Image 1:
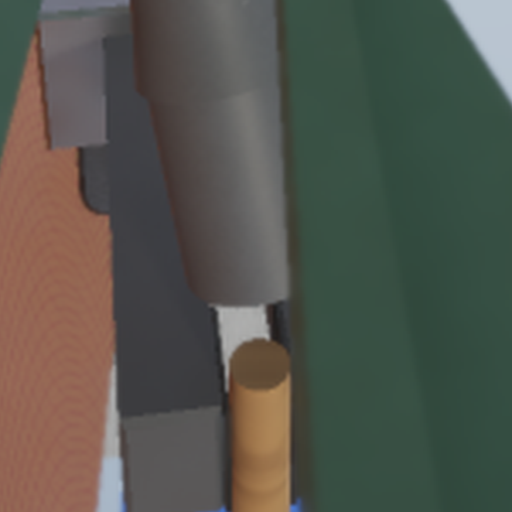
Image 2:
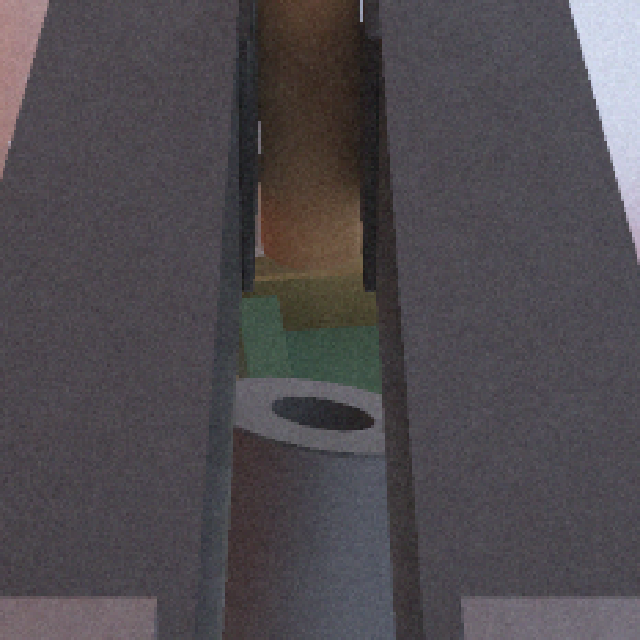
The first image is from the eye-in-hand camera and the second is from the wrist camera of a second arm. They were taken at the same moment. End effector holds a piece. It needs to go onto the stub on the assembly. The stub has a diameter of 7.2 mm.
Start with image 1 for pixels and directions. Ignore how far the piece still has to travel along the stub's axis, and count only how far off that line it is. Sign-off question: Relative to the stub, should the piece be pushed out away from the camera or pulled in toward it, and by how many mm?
In toward the camera, 2.5 mm
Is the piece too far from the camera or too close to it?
Too far from the camera, by 2.5 mm.
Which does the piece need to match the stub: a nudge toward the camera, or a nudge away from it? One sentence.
It needs a nudge toward the camera.
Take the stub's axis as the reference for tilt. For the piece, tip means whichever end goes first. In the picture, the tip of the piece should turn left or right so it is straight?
left
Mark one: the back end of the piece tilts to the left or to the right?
left
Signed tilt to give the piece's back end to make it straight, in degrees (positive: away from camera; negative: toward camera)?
-16°
